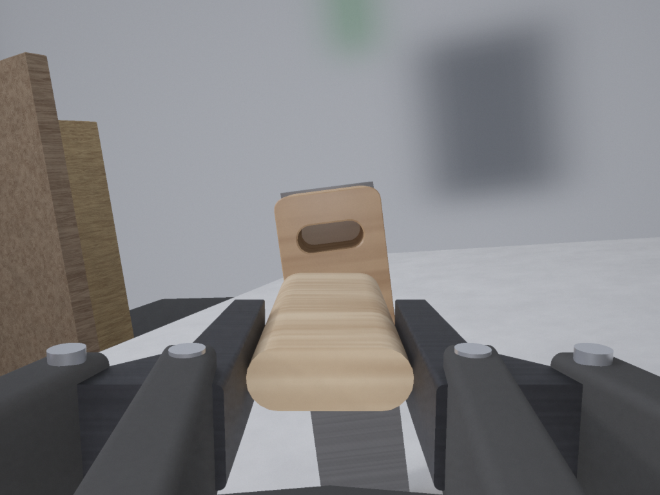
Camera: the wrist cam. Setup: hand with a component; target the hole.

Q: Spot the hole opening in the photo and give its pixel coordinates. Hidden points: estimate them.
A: (330, 237)
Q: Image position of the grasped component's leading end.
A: (329, 292)
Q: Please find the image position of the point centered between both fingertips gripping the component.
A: (330, 333)
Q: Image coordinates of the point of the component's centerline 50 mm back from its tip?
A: (329, 358)
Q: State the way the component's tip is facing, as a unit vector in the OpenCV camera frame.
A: [0.00, -0.14, 0.99]
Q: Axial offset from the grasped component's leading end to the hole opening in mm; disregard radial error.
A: Can't tell exactly when looking along the axis: probably 71 to 95 mm. A look from the side would settle it.
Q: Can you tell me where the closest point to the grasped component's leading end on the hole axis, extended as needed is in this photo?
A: (329, 268)
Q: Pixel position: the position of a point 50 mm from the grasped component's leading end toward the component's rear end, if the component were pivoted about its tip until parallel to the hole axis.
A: (328, 350)
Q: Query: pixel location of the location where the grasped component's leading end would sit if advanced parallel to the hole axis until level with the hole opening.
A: (330, 252)
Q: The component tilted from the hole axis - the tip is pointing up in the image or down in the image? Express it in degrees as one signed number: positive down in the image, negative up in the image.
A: -1
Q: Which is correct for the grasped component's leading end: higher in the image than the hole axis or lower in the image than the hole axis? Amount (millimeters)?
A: Lower, 6 mm
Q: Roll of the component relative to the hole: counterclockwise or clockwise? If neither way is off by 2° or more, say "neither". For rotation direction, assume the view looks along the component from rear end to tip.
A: Clockwise
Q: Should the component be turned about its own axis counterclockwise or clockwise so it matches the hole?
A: Counterclockwise
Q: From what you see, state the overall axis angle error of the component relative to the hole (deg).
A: 2°
